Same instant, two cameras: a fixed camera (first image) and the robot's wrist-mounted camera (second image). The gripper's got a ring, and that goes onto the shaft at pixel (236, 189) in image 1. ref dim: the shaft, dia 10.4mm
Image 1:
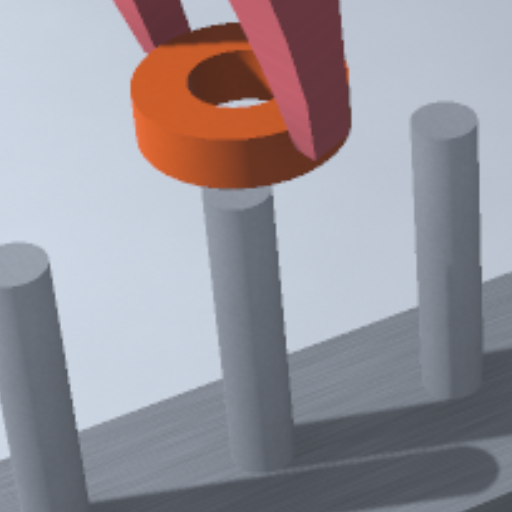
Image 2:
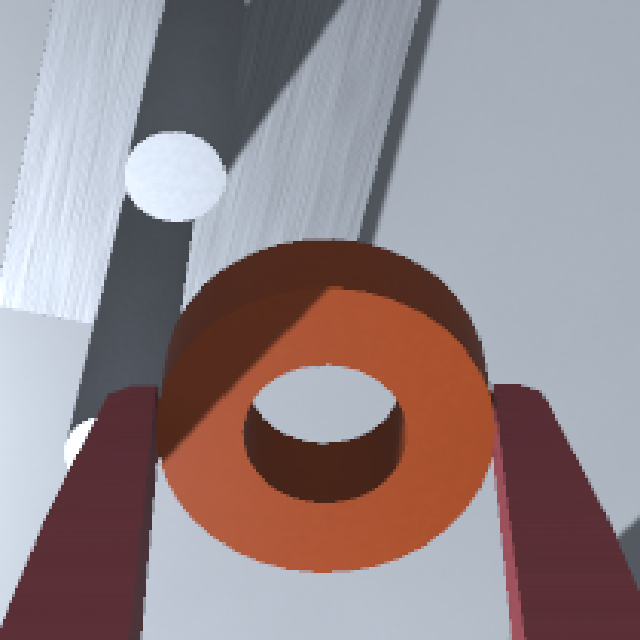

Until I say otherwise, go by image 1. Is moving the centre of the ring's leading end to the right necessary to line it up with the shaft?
No
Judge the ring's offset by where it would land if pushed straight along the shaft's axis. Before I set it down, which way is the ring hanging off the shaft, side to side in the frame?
Right
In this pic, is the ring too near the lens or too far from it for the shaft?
Too near
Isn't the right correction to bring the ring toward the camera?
No
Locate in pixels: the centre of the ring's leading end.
(244,128)
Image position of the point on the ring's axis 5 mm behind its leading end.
(241,97)
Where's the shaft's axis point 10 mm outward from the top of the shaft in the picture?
(231,133)
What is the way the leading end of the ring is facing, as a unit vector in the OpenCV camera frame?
[0.03, 0.82, 0.57]
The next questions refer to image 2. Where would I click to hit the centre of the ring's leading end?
(324,377)
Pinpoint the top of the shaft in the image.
(174,177)
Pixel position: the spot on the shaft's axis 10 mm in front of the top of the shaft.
(165,228)
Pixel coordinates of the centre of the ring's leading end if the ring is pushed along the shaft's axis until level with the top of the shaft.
(323,247)
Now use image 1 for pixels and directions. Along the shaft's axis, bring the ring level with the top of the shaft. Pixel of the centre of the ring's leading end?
(257,258)
